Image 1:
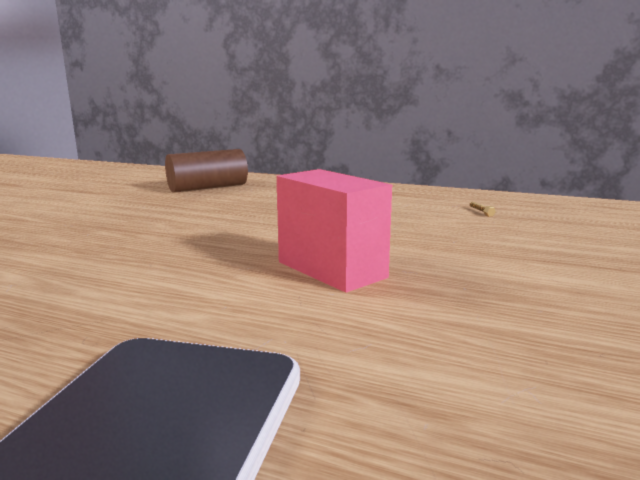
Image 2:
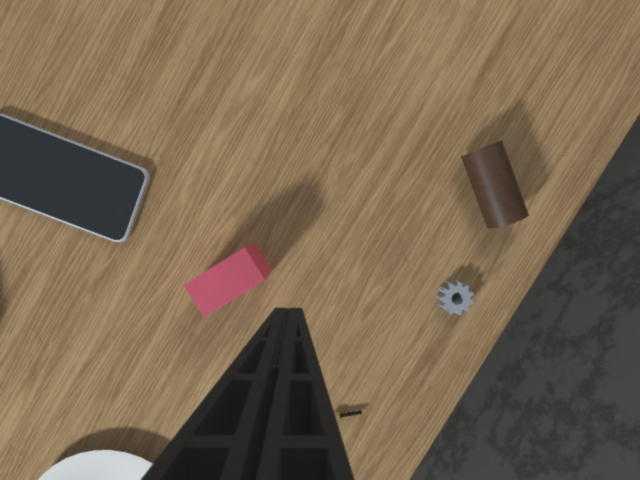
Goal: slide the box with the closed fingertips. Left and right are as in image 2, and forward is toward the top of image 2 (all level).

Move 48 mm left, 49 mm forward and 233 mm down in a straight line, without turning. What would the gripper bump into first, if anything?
The table
